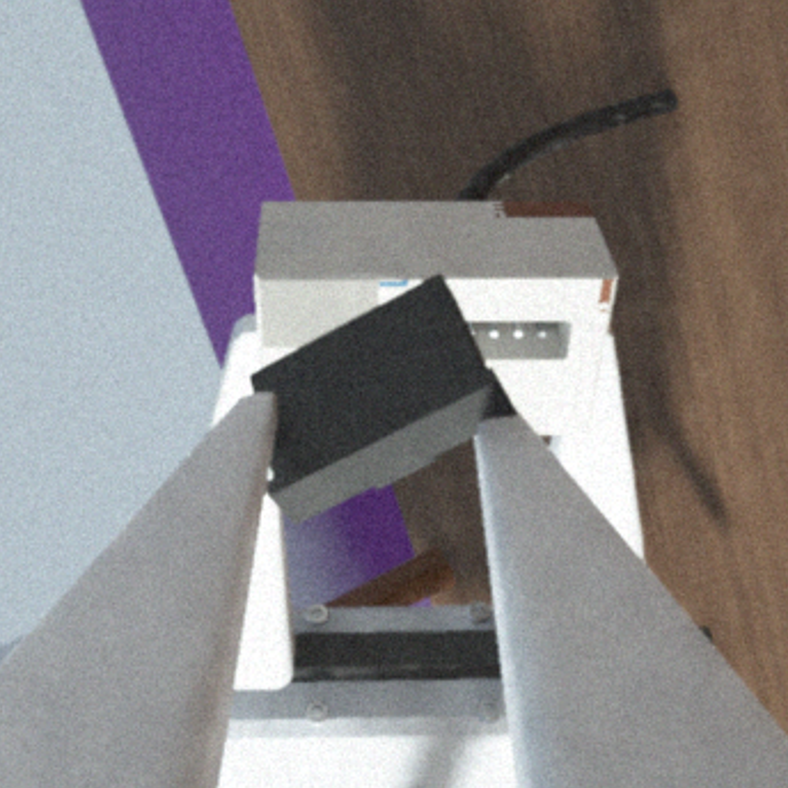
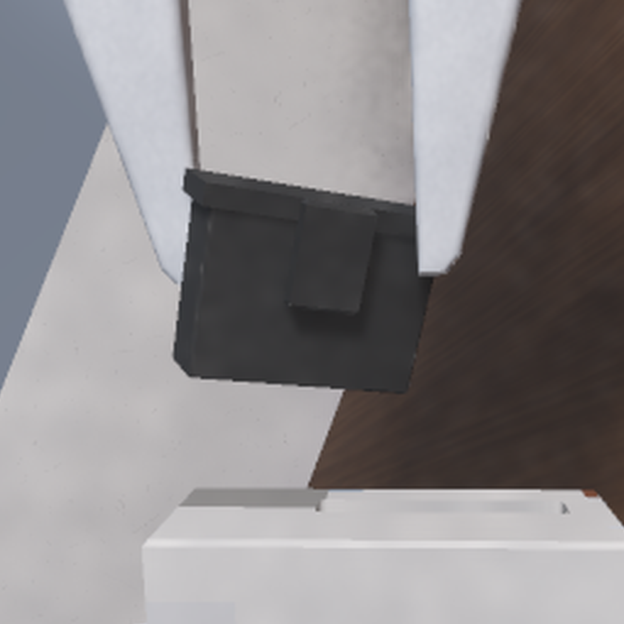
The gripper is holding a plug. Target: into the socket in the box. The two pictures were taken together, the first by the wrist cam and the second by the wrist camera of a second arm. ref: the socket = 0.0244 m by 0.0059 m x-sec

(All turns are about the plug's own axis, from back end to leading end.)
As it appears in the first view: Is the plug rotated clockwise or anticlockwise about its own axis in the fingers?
Anticlockwise

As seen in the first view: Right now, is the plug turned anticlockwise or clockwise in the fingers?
Anticlockwise
